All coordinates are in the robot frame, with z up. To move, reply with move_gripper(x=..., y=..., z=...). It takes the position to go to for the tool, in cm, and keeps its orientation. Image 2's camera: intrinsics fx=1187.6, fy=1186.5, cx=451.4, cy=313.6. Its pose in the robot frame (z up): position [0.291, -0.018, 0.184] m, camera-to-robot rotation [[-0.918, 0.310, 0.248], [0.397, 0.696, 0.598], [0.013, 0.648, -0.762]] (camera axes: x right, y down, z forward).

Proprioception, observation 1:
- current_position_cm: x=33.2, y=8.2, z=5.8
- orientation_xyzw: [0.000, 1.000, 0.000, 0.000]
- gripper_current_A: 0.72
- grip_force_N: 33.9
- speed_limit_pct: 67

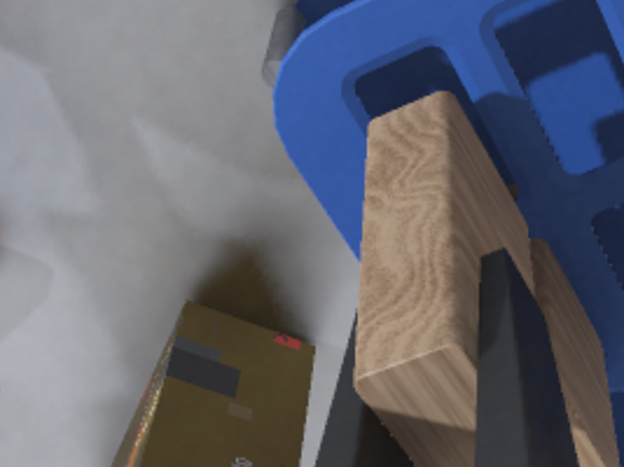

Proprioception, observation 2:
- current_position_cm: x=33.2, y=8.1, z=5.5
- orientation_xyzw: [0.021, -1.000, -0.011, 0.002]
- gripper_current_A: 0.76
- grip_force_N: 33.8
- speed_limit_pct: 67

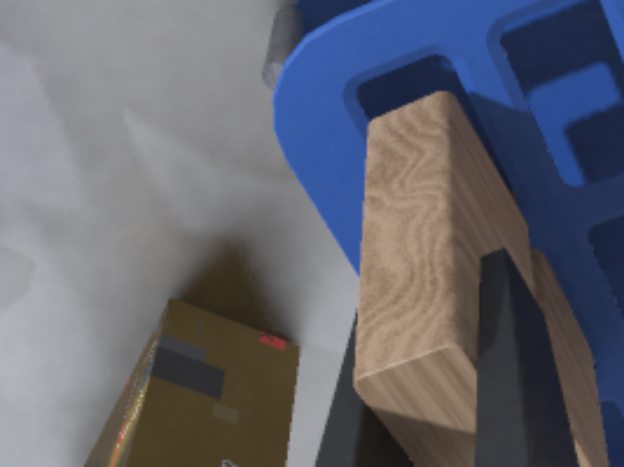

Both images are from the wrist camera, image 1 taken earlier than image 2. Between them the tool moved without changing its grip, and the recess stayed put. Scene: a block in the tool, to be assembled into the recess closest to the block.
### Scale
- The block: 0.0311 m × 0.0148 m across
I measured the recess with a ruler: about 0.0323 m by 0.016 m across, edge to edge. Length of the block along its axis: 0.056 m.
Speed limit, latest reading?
67%

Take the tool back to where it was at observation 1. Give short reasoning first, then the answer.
Now at x=33.2, y=8.1, z=5.5
Move by x=0.0, y=0.1, z=0.3
x: 33.2 + 0.0 = 33.2
y: 8.1 + 0.1 = 8.2
z: 5.5 + 0.3 = 5.8
Final answer: move_gripper(x=33.2, y=8.2, z=5.8)
